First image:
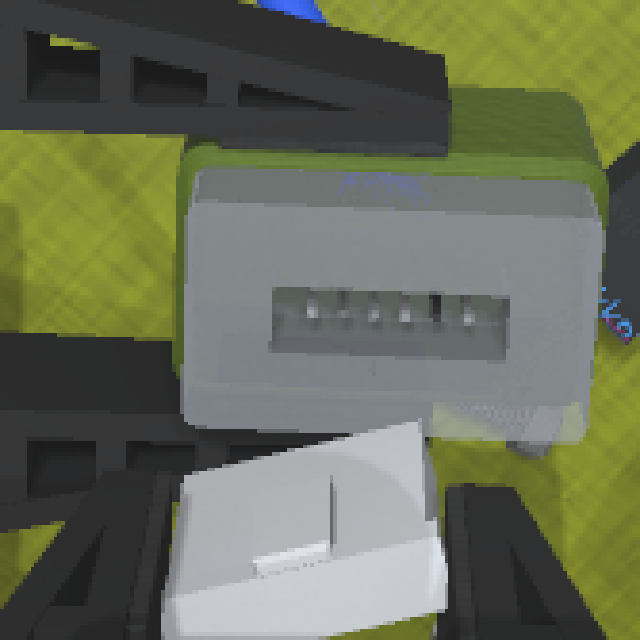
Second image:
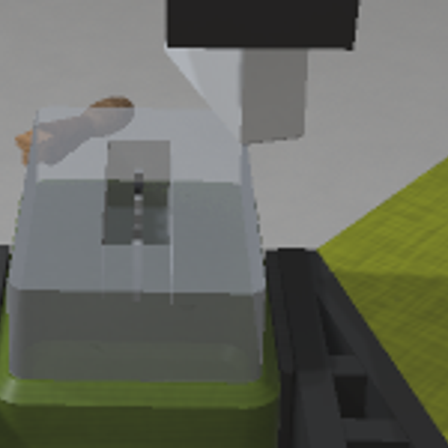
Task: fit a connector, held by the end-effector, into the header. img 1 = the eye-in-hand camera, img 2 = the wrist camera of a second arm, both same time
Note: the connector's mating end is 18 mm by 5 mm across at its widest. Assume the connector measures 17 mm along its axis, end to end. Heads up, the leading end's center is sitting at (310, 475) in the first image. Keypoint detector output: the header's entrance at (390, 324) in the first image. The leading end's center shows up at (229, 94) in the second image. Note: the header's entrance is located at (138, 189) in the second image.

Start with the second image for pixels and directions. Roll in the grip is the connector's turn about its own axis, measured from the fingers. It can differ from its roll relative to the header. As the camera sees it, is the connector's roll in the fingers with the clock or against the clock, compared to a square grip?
against the clock
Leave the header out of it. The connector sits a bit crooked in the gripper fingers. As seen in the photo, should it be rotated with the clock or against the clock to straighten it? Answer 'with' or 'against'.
with
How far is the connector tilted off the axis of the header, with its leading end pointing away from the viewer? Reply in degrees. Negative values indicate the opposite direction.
0
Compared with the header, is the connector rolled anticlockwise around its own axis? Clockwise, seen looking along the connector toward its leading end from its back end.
yes
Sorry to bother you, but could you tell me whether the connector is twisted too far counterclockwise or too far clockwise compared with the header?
Counterclockwise
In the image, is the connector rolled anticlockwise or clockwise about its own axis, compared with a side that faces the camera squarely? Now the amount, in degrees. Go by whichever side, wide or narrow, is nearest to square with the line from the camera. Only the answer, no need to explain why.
anticlockwise, 21°
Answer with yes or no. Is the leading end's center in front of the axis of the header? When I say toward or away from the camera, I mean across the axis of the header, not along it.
yes
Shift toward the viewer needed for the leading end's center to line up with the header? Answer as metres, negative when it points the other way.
-0.0055
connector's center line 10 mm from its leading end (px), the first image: (307, 548)
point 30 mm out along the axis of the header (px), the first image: (397, 527)
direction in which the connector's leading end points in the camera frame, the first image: [0.00, -0.28, 0.96]
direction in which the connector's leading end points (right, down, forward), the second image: [-0.02, 0.95, 0.30]
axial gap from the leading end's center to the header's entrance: 0.0114 m
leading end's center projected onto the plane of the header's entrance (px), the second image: (225, 224)
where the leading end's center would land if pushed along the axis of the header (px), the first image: (313, 402)
